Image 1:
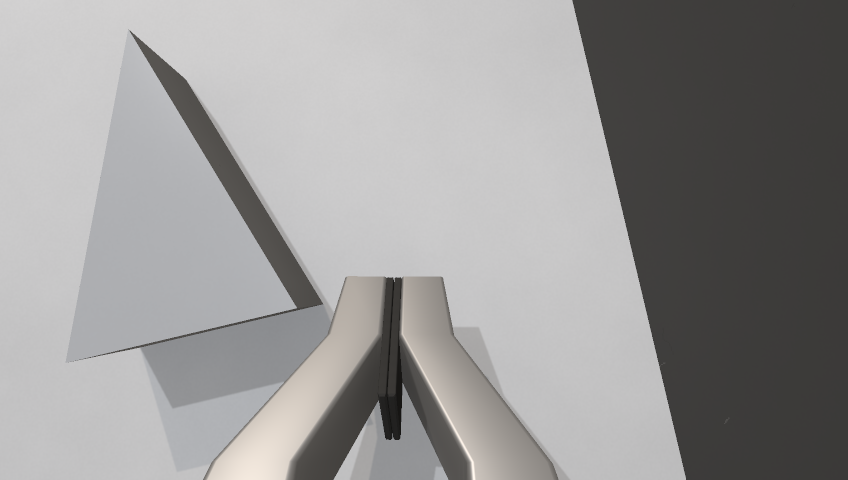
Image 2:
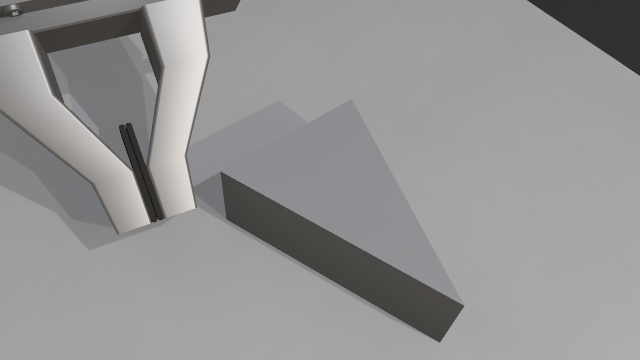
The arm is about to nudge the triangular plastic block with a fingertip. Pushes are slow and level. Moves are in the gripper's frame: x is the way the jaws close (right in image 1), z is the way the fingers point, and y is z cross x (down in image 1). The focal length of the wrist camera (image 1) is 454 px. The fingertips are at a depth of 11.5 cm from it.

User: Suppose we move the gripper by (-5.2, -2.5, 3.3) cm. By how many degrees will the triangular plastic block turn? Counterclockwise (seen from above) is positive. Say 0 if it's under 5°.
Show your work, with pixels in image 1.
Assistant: The push goes from (396, 305) to (201, 144).
In image 1, it goes mostly left.
The center of mass is at (192, 234).
The push's line passes above the center of mass.
Pushing left, above the center of mass, turns it counterclockwise.
Answer: 28

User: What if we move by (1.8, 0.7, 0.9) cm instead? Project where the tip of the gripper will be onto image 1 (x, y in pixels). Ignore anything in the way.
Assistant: (464, 295)

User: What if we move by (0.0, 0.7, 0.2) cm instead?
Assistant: (397, 314)
